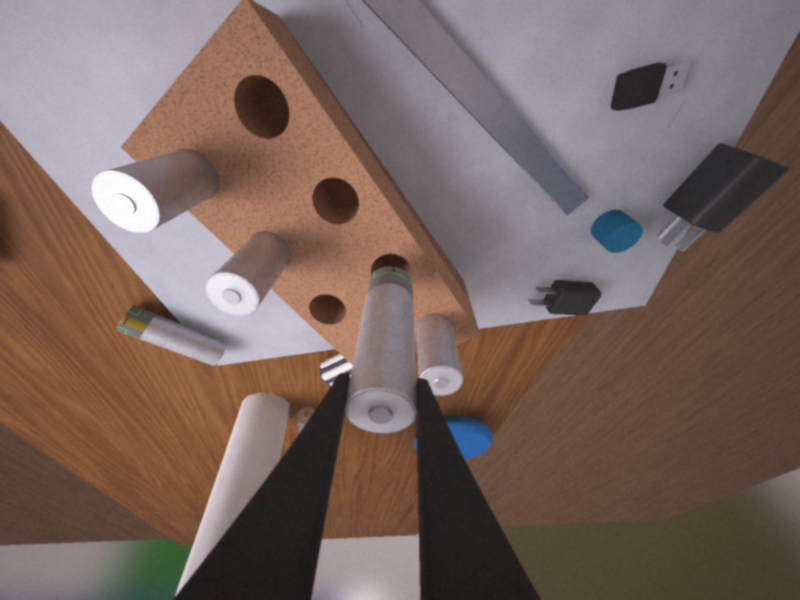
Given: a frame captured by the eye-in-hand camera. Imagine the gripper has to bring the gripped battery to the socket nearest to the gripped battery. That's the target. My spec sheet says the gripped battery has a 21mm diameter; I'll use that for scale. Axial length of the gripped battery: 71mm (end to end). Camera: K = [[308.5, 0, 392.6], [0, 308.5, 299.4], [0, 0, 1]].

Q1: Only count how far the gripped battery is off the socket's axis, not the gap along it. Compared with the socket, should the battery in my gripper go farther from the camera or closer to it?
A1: It should go farther from the camera.
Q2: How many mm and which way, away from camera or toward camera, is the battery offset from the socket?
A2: 2 mm toward the camera.
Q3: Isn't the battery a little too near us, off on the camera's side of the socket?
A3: Yes
